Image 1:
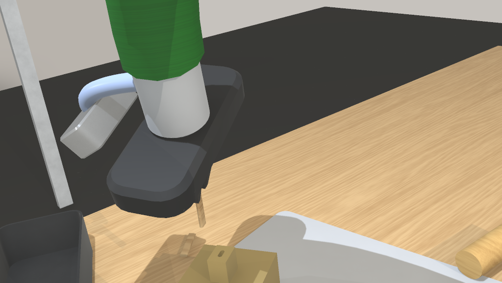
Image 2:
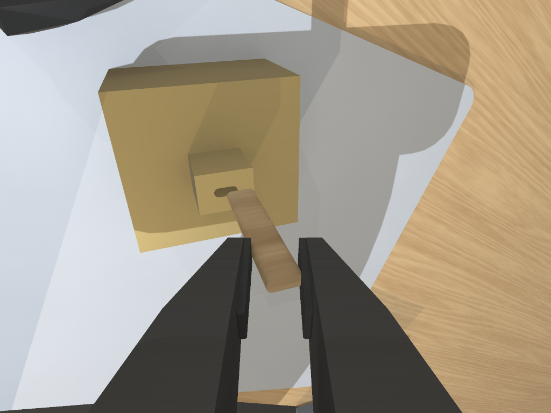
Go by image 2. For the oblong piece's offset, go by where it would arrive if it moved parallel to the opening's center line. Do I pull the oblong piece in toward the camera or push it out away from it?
Push it out away from the camera, 12 mm.

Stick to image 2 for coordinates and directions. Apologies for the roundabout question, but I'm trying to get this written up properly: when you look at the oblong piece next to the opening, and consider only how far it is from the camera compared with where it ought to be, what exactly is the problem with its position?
It's too close to the camera
